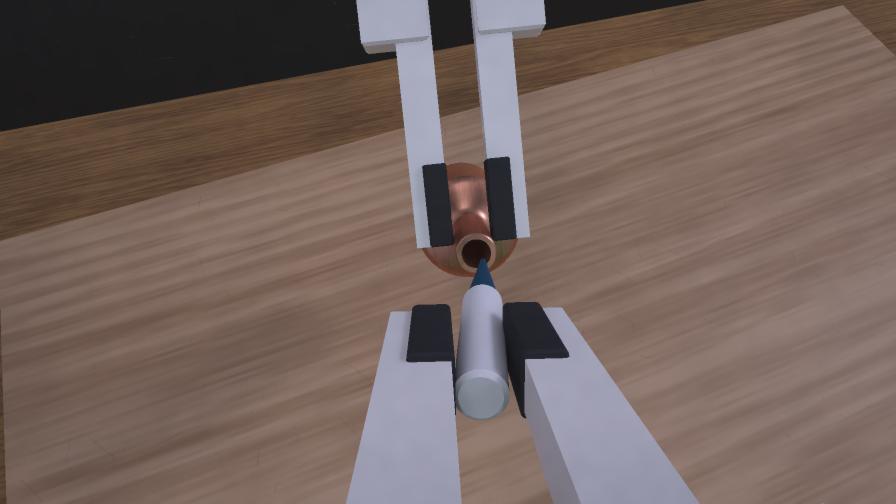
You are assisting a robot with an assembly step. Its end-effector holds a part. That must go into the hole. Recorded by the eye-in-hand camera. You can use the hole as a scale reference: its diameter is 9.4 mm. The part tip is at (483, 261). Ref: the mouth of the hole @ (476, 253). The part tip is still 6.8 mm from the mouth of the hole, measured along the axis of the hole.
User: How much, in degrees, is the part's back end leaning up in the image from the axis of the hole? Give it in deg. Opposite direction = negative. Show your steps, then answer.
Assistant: Tip at (483, 261)
50 mm back along its center line: (482, 320)
If it were straight, that would be at (500, 314)
The difference has a component of 6.6 px down in the image
At about 4.21 px/mm, that's 6.6 / 4.21 = 1.6 mm
Its back end leans asin(1.6 / 50) = 2° that way, so its tip points up in the image
Answer: -2
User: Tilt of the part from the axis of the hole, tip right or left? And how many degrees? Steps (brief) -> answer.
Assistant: Tip at (483, 261)
50 mm back along its center line: (482, 320)
If it were straight, that would be at (500, 314)
The difference has a component of 18.2 px left
At about 4.43 px/mm, that's 18.2 / 4.43 = 4.1 mm
Its back end leans asin(4.1 / 50) = 5° that way, so its tip points right
Answer: 5 degrees right
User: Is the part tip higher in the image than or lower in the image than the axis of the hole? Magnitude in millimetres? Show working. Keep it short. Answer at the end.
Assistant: Tip at (483, 261), hole at (476, 253)
Gap along the axis ≈ 6.8 mm
Pushed straight in, it lands at (481, 255)
Its miss has a component of 2.3 px down in the image
Scale that way ≈ 3.05 px/mm
Offset = 2.3 / 3.05 = 0.8 mm
Answer: 0.8 mm lower
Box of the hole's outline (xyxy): [461, 239, 491, 267]
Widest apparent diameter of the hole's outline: 30 px
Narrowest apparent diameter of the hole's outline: 28 px
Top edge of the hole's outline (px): (476, 239)
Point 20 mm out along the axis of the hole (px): (481, 269)
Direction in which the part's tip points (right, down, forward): [0.06, -0.25, 0.97]
